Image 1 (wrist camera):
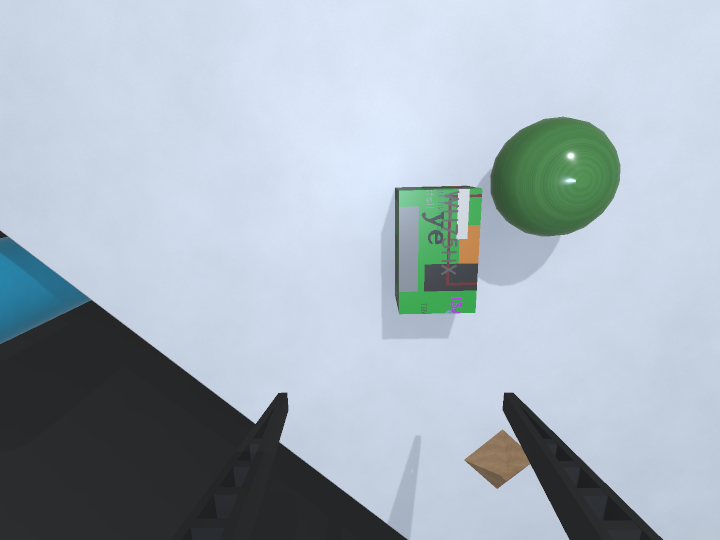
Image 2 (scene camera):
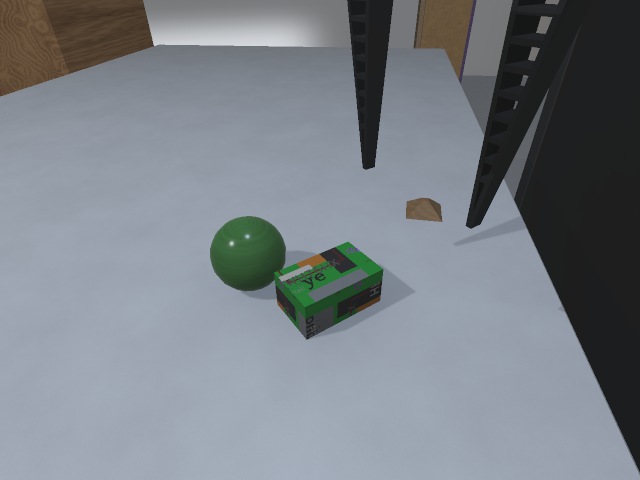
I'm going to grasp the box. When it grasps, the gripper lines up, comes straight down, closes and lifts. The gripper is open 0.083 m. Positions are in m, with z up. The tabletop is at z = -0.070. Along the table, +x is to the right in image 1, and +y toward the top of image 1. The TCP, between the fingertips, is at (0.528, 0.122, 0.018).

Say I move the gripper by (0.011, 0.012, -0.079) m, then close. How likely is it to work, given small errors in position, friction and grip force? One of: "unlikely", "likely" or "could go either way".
unlikely

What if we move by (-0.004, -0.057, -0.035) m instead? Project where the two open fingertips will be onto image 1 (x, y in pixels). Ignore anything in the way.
(298, 458) and (460, 458)

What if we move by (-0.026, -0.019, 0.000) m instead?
(225, 441) and (432, 441)
